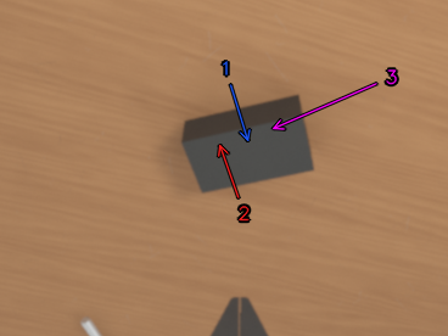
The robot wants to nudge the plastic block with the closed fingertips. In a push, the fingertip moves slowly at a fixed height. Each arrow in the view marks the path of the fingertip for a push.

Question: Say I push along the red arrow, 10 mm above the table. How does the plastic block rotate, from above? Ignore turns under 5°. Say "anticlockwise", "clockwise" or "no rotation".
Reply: clockwise
